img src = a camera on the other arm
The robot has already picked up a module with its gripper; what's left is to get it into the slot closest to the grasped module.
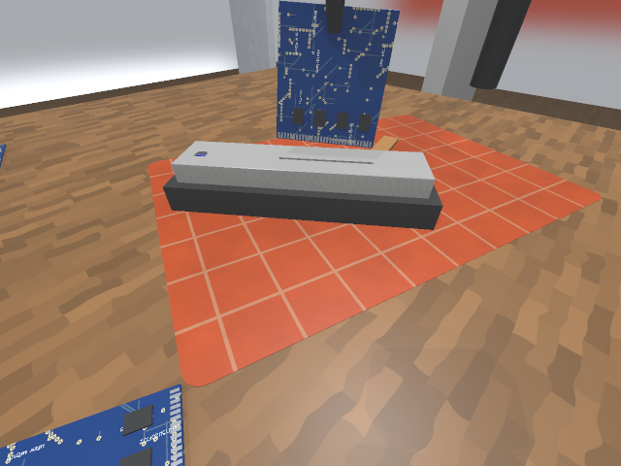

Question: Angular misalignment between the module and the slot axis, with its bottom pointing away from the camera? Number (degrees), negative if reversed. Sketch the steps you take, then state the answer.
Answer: If it were straight, the module would be seen about 68° from end-on
It's seen about 78° from end-on
Its top leans 78 - 68 = 10° further from the camera, so its bottom points nearer to the camera
=> -10

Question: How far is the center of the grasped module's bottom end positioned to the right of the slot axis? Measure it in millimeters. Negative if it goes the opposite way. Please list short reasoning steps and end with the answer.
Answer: Bottom at (324,142), slot at (325,160)
Gap along the axis ≈ 11.8 mm
Pushed straight in, it lands at (323,159)
Its miss has a component of 2.0 px to the left
Scale that way ≈ 1.46 px/mm
Offset = 2.0 / 1.46 = 1.4 mm
=> -1.4

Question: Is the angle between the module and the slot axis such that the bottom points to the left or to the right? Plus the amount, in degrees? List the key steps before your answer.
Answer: Bottom at (324,142)
50 mm back along its center line: (333,51)
If it were straight, that would be at (328,51)
The difference has a component of 6.0 px to the right
At about 1.82 px/mm, that's 6.0 / 1.82 = 3.3 mm
Its top leans asin(3.3 / 50) = 4° that way, so its bottom points to the left
=> Left, 4°
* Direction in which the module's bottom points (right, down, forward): [-0.08, 0.84, 0.53]
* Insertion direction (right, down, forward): [0.00, 0.75, 0.66]
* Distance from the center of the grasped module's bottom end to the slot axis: 2.0 mm
